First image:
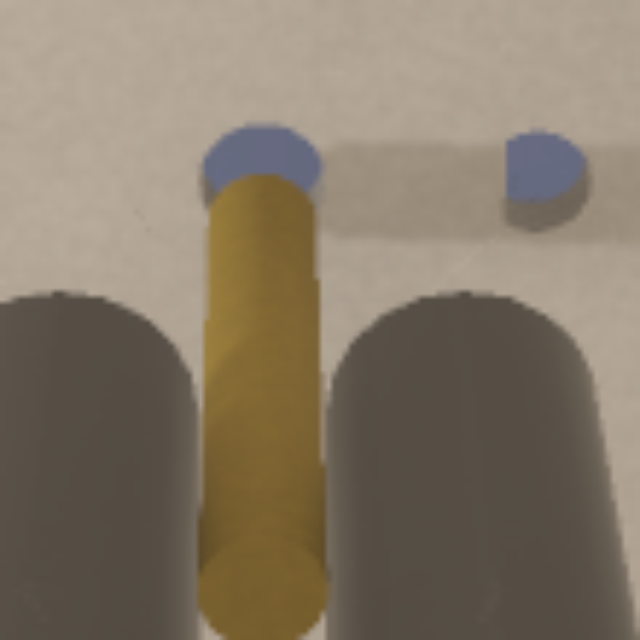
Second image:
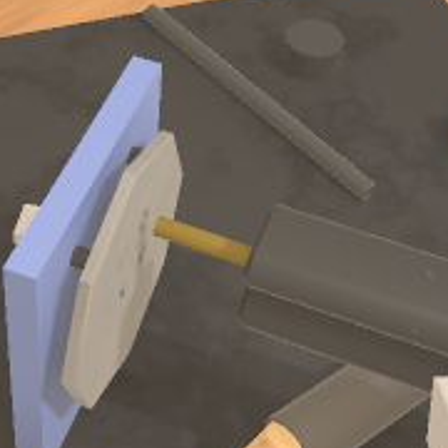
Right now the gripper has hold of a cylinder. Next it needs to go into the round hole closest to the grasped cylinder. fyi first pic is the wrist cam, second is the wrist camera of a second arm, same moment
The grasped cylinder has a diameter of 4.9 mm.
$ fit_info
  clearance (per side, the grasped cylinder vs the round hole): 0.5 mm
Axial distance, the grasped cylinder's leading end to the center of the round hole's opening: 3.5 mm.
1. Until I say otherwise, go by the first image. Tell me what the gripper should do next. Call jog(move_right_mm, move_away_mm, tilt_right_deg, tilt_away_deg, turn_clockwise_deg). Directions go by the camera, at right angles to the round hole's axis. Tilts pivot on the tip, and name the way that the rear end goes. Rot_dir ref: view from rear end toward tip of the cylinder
jog(0.0, -0.4, 0, 0, 0)
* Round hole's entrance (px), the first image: [262, 181]
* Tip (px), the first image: [262, 222]
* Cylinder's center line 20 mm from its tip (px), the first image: [262, 441]
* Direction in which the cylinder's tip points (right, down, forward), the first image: [0.00, -0.42, 0.91]
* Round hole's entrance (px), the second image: [144, 219]
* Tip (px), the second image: [156, 225]
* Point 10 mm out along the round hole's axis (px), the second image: [183, 232]
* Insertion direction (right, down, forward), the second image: [-0.92, -0.27, 0.28]
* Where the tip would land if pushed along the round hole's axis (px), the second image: [143, 220]
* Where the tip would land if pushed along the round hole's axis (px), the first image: [262, 189]
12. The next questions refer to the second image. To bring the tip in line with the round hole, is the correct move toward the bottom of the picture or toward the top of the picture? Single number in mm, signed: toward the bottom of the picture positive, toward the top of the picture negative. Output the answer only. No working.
-0.3
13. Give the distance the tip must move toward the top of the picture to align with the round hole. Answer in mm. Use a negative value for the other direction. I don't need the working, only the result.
0.3
